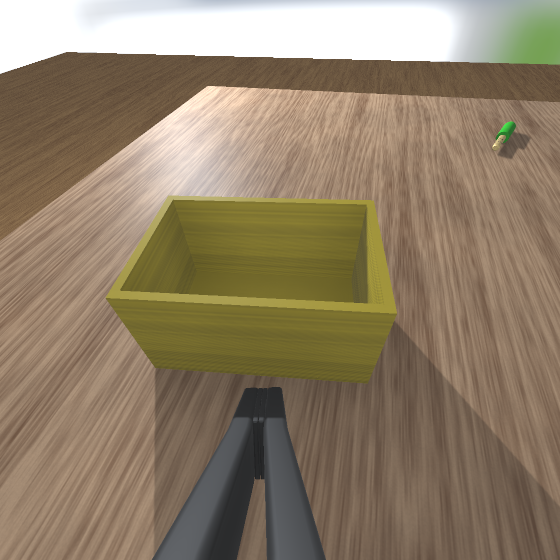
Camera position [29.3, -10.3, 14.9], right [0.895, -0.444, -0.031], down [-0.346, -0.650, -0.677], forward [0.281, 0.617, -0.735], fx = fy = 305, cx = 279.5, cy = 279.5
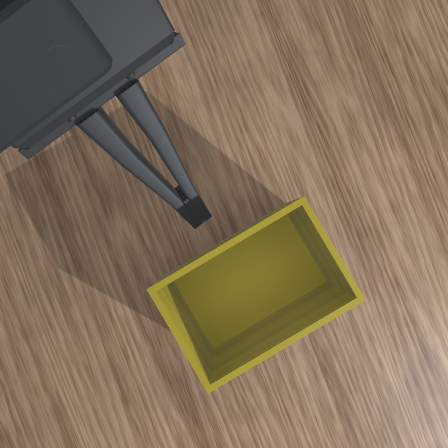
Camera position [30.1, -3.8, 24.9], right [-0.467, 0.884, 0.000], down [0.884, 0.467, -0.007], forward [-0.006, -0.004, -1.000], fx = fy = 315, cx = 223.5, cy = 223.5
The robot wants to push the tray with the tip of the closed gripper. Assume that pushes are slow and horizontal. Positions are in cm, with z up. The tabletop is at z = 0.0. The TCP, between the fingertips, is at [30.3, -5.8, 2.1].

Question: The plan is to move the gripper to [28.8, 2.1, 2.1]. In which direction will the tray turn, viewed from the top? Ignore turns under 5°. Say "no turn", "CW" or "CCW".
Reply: CW
